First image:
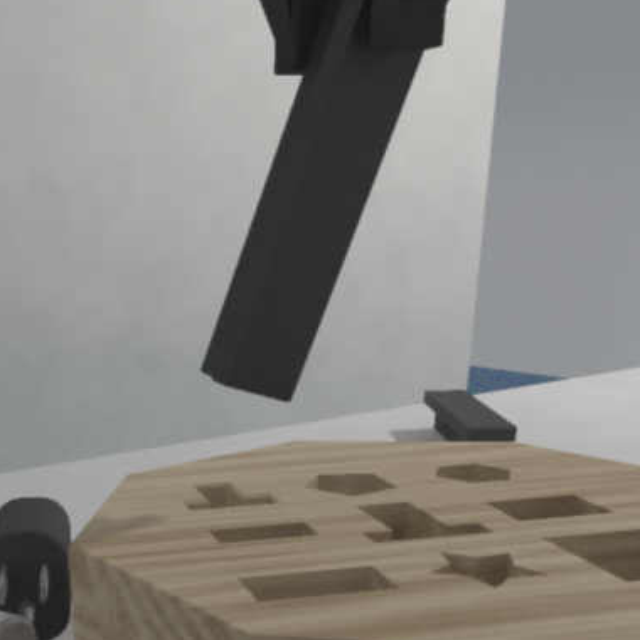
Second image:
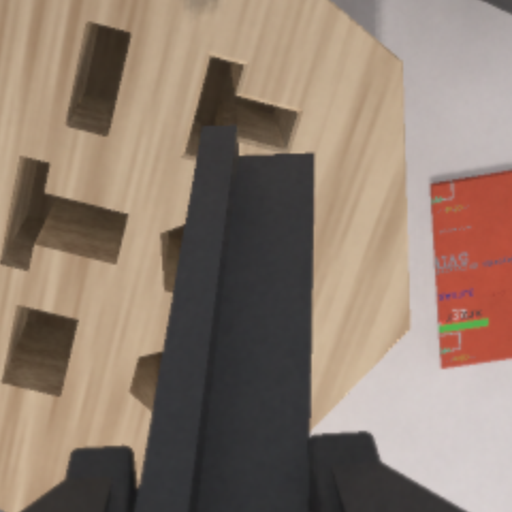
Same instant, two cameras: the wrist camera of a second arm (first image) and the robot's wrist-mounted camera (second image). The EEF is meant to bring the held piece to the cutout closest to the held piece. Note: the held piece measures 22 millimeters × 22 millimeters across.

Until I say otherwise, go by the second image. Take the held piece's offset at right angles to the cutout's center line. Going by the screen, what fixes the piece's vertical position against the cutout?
Bring it higher
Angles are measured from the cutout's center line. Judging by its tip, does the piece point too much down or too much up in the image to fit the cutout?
up
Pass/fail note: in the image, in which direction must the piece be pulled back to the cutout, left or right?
Left
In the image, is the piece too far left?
No
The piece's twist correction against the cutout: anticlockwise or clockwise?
The twist correction is clockwise.
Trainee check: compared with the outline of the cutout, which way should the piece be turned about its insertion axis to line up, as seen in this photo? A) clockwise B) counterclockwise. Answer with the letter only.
A
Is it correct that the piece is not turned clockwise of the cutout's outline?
Yes
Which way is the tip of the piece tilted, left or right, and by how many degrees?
Right, 5 degrees
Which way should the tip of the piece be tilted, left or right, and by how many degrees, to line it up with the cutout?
Left, 5 degrees
